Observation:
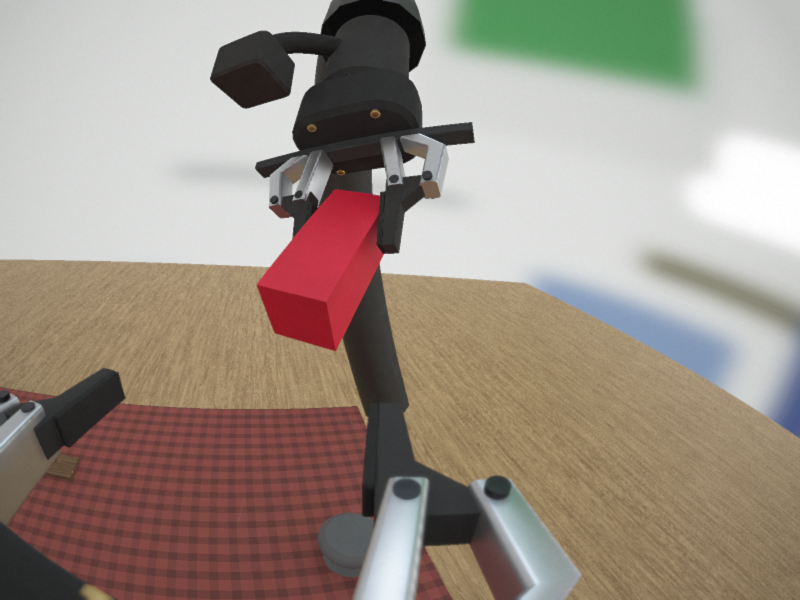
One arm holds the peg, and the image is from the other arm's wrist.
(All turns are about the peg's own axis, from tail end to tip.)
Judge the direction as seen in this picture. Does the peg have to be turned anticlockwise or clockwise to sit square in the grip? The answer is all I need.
anticlockwise
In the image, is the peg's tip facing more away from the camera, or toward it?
toward
